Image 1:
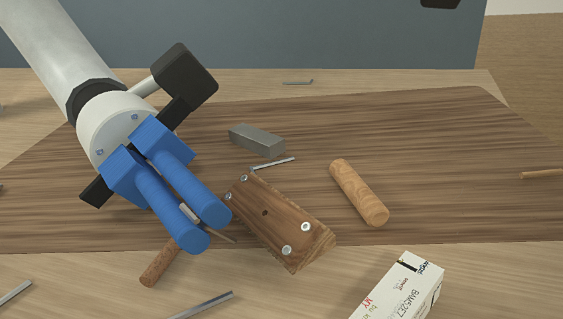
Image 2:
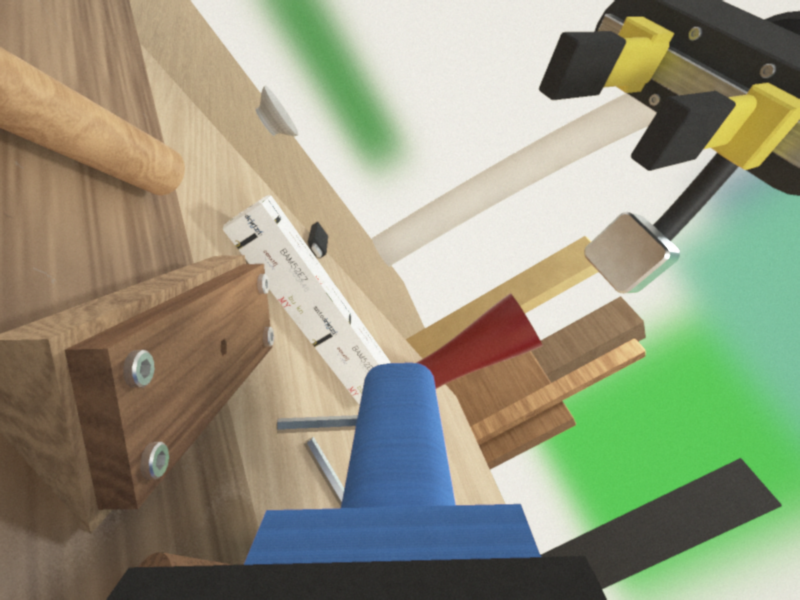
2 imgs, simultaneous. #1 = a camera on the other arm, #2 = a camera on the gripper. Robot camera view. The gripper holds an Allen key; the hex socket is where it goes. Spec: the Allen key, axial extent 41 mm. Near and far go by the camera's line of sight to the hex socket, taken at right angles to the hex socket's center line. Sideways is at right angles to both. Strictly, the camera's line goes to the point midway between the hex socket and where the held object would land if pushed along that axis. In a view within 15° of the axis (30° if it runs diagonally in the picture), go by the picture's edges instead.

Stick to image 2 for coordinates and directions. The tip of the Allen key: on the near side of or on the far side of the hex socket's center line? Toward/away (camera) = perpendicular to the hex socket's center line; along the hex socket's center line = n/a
far side
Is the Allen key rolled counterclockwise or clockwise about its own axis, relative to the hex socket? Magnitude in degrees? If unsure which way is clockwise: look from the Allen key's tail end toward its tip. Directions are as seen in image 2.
Can't tell exactly from this view: somewhere between 19° clockwise and 12° counterclockwise. A closer look or another angle would help.
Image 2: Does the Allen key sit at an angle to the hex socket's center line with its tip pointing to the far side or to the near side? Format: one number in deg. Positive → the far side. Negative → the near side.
-8
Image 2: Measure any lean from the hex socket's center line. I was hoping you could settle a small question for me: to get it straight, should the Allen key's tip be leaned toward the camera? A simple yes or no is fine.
No
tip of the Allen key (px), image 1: (234, 240)
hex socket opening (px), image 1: (264, 212)
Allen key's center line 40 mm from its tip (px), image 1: (193, 218)
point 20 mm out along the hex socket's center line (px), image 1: (247, 197)
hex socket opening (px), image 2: (223, 347)
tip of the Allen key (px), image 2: (277, 425)
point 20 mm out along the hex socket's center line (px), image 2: (305, 345)
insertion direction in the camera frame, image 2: [-1.00, 0.03, 0.02]
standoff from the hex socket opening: 9.5 mm
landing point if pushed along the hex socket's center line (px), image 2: (242, 426)
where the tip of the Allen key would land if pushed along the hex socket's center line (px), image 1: (243, 247)
